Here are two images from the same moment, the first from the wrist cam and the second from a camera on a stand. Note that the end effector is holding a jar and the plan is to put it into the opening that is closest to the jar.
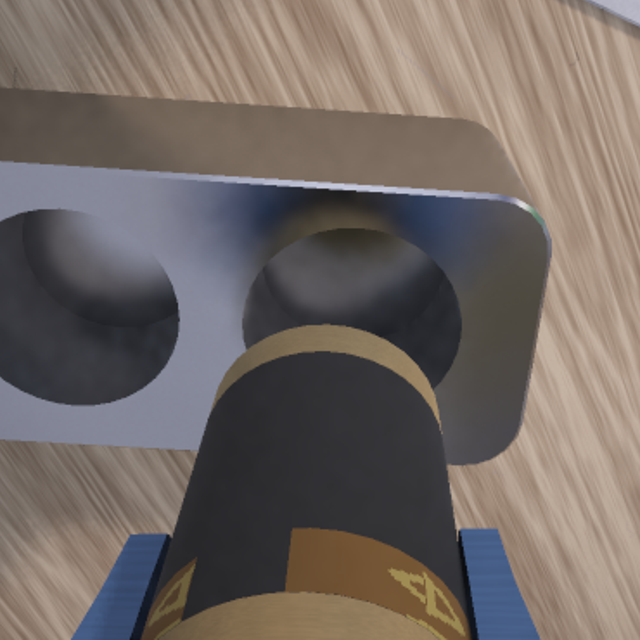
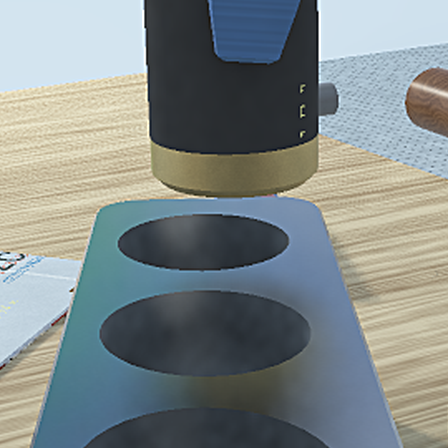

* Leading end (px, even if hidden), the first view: x=326, y=417
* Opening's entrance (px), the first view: x=352, y=329
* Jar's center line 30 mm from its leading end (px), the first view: x=315, y=560
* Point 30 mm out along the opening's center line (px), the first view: x=349, y=436
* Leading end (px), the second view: x=233, y=176
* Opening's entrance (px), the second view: x=202, y=240
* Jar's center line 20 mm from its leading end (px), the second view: x=231, y=85
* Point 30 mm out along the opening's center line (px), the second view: x=198, y=109
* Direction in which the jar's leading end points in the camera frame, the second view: [0.07, 0.96, 0.27]
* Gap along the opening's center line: 15.7 mm
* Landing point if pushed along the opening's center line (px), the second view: x=235, y=245
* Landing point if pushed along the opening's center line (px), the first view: x=329, y=364
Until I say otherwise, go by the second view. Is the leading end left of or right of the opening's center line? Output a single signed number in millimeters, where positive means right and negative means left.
+7.2
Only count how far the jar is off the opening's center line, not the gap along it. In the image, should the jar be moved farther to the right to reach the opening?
No
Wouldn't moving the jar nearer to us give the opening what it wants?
No
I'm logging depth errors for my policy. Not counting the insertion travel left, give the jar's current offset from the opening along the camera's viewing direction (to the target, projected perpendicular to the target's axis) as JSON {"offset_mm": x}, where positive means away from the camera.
{"offset_mm": -3.4}
